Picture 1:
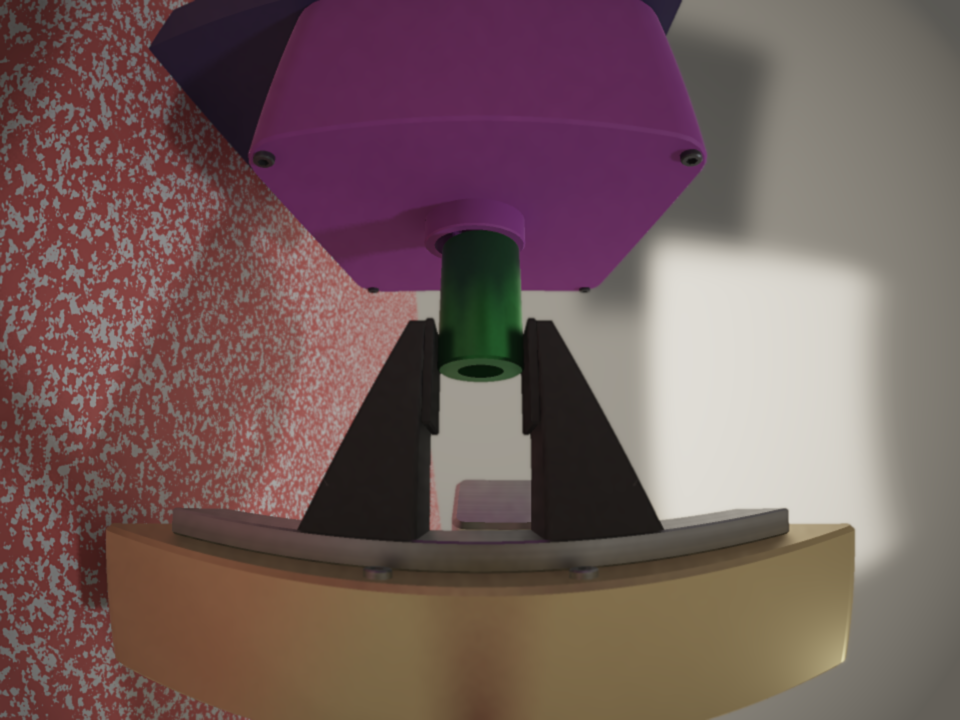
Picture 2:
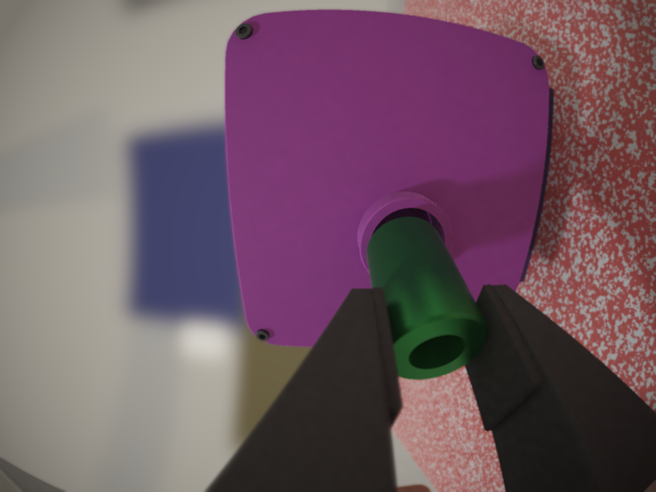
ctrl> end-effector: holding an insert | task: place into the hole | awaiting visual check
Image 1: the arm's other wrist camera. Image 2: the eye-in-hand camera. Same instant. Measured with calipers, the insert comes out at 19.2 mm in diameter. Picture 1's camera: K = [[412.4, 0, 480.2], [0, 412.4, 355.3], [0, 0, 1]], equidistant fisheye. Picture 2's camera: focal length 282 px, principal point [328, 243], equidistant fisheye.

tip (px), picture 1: [480, 252]
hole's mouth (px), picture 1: [474, 246]
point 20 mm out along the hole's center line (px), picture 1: [474, 323]
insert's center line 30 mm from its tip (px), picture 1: [480, 368]
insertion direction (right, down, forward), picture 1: [0.00, -0.99, 0.14]
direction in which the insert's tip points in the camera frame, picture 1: [0.00, -0.95, 0.32]
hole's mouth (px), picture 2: [408, 245]
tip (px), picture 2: [404, 250]
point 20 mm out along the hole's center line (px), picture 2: [432, 285]
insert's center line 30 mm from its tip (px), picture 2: [436, 350]
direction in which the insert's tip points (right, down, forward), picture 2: [0.02, -0.54, 0.84]
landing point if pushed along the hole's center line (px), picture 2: [402, 247]
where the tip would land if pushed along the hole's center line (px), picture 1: [480, 245]
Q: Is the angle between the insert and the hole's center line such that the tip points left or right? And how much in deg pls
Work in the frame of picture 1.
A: 0°
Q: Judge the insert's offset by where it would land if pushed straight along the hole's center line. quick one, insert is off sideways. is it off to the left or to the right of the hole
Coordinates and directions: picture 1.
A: to the right
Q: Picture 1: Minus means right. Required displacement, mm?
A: 1.5 mm
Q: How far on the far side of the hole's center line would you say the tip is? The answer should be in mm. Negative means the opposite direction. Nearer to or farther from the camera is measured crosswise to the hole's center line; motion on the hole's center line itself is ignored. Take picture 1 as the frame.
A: -0.6
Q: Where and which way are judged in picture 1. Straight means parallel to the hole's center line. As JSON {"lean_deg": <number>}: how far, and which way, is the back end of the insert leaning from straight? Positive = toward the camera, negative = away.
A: {"lean_deg": 11}
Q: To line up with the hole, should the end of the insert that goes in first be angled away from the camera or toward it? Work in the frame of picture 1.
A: toward
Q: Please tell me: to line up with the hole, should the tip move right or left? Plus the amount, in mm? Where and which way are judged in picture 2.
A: right, 1.5 mm
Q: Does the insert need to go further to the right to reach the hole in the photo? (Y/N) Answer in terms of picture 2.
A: Y
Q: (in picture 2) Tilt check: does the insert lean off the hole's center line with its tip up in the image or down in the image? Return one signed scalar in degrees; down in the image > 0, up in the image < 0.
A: -11
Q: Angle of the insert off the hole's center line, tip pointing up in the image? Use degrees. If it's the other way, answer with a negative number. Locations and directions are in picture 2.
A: 11
